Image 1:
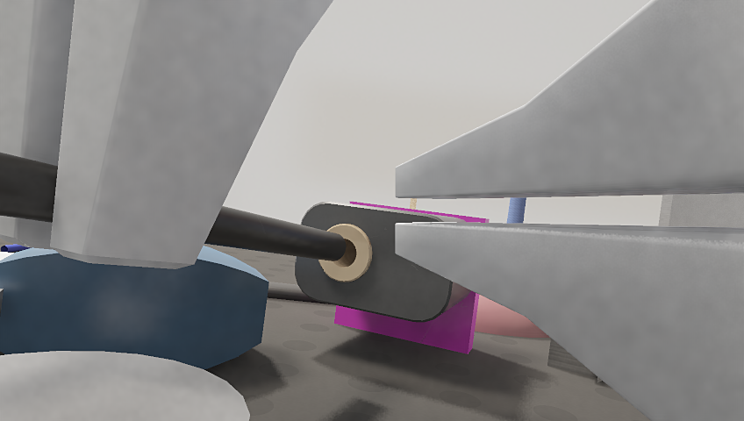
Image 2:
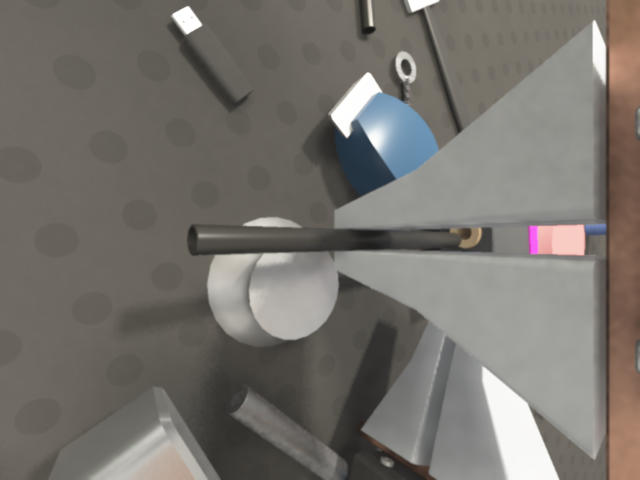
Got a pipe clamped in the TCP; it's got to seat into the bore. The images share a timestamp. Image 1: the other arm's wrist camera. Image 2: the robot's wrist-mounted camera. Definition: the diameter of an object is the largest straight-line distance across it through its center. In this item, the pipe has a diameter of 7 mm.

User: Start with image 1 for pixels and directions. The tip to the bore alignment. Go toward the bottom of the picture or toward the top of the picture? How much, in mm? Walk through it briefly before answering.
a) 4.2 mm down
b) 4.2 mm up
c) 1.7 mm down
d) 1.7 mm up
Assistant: Tip at [333, 247], bore at [343, 252]
Gap along the axis ≈ 12.3 mm
Pushed straight in, it lands at [353, 245]
Its miss has a component of 6.3 px toward the top of the picture
Scale that way ≈ 3.69 px/mm
Offset = 6.3 / 3.69 = 1.7 mm
Answer: c

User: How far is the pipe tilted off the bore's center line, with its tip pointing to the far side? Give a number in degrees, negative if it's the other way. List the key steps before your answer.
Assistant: If it were straight, the pipe would be seen about 26° from end-on
It's seen about 30° from end-on
Its rear end leans 30 - 26 = 4° to the far side, so its tip points to the near side
Answer: -4

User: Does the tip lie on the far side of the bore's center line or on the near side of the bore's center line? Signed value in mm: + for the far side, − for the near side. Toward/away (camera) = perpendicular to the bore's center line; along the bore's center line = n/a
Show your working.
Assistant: Image 1: tip at [333, 247], bore at [343, 252]
Image 2: tip at [454, 240], bore at [464, 232]
Let g be the gap along the axis, d the offset away from image 1's camera, and s the offset downward in image 1
s ≈ -1.7 mm
In image 1 it looks 2.2 mm out along the axis: 0.42 g + 0.91 d + 0.01 s = 2.2
In image 2 it looks 4.6 mm out along the axis: 0.52 g + 0.1 d + 0.85 s = 4.6
Solving: g = 12.2 mm, d = -3.2 mm
Answer: -3.2

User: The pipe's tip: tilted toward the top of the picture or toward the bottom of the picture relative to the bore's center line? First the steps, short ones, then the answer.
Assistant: Tip at [333, 247]
50 mm back along its center line: [176, 217]
If it were straight, that would be at [192, 257]
The difference has a component of 41.8 px toward the top of the picture
At about 6.41 px/mm, that's 41.8 / 6.41 = 6.5 mm
Its rear end leans asin(6.5 / 50) = 7° that way, so its tip points toward the bottom of the picture
Answer: Down
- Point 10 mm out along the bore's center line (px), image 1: [326, 254]
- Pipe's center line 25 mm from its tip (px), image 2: [425, 240]
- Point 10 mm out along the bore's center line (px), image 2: [452, 233]
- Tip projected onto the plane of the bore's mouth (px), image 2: [468, 237]
